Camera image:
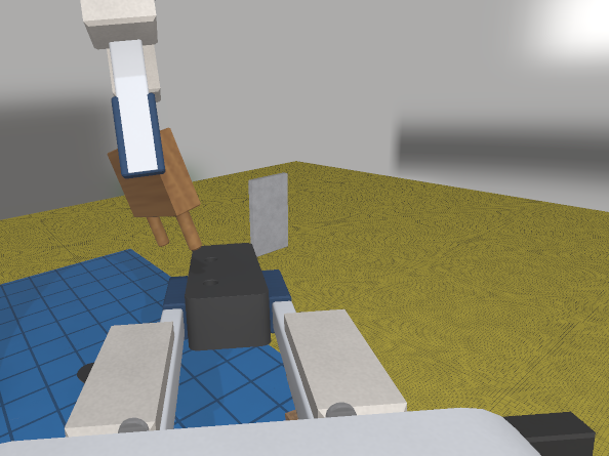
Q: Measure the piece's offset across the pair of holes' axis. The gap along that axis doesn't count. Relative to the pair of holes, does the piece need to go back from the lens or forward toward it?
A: Forward toward the lens, 3.7 mm.

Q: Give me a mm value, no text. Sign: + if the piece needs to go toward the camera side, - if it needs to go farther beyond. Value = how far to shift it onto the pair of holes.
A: 3.7

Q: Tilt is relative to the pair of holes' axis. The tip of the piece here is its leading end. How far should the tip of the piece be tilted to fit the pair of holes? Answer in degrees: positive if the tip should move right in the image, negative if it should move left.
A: -17°

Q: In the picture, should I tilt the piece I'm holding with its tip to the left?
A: Yes

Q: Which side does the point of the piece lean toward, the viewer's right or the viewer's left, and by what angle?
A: The viewer's right, 17°

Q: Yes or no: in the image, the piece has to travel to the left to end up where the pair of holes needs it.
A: No

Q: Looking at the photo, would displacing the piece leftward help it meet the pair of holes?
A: No
